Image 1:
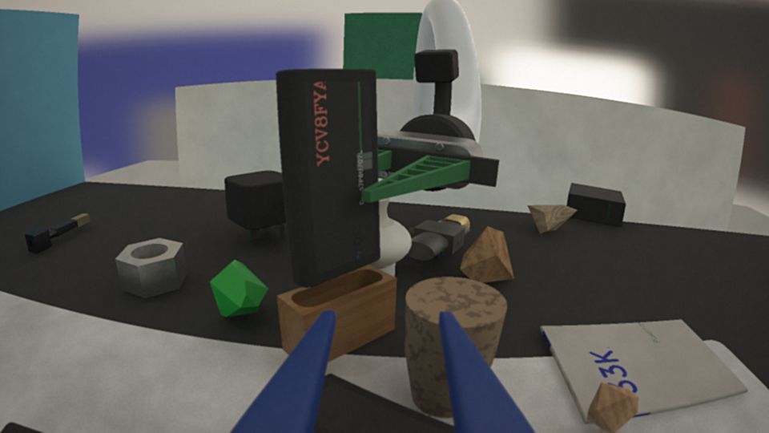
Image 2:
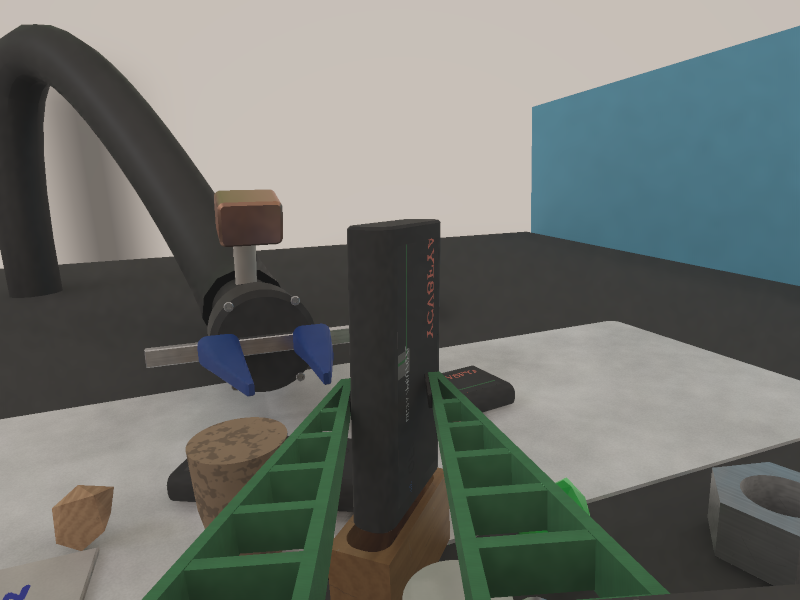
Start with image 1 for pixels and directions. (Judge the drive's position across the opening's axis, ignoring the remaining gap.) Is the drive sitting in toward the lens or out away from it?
out

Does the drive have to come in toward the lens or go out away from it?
in

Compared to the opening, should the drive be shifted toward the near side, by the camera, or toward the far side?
Toward the near side, 4.0 mm.

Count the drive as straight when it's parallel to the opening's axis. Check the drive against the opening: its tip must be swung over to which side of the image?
Left

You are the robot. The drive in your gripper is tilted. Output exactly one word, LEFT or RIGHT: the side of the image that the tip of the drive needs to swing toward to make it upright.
LEFT

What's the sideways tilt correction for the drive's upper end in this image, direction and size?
Right, 3°

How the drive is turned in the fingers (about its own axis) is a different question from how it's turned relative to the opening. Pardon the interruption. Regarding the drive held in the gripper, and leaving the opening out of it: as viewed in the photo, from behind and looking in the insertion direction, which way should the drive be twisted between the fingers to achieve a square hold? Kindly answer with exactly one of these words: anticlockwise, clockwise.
anticlockwise

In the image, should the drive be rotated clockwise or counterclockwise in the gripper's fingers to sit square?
counterclockwise
